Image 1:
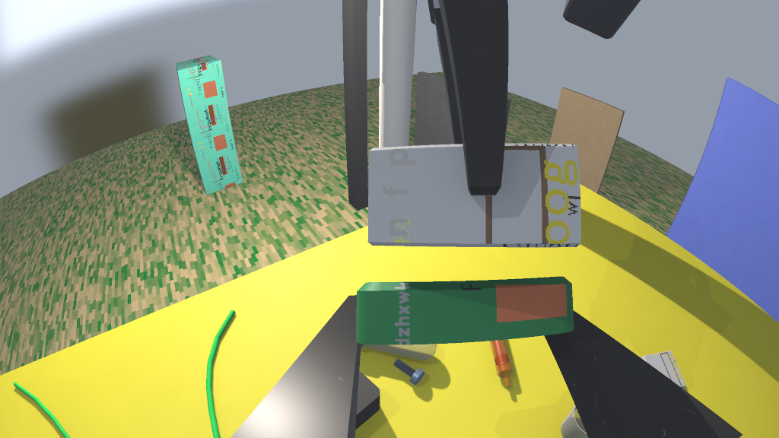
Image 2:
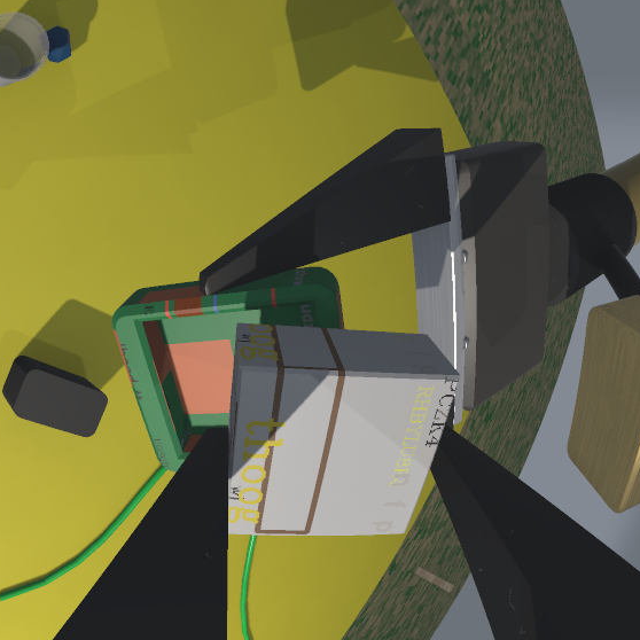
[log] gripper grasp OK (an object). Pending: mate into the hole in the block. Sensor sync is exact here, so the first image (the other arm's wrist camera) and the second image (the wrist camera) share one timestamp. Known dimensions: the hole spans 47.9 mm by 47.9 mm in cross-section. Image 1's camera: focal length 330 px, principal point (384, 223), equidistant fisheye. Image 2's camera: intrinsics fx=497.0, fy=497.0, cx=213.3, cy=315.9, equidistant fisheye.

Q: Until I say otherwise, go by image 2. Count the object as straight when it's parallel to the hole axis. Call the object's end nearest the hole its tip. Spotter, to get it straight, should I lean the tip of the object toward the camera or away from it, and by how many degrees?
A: Toward the camera, 5°
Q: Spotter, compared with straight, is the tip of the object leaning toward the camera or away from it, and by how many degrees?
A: Away from the camera, 5°
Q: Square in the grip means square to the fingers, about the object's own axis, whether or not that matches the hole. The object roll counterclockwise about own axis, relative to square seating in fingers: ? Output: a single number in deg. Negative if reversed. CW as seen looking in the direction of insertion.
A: -4
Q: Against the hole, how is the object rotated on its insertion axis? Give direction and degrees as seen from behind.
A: Clockwise 16°
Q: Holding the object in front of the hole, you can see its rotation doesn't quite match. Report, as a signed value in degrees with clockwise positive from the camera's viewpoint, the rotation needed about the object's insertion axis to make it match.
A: -16 degrees
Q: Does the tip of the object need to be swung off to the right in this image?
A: Yes.
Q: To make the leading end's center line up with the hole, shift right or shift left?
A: left
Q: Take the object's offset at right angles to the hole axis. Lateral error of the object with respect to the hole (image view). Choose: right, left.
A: Right
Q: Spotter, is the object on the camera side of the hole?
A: Yes
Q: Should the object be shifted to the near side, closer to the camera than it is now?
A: No
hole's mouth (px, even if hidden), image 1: (459, 286)
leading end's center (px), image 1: (474, 242)
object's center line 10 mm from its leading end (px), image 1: (474, 207)
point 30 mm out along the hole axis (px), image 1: (455, 203)
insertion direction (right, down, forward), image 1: [0.00, 0.97, -0.24]
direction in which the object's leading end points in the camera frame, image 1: [-0.01, 1.00, -0.02]
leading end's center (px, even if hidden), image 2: (320, 411)
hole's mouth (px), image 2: (237, 391)
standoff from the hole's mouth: 10.9 mm
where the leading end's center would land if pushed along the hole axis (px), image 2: (323, 388)
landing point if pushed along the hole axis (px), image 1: (476, 281)
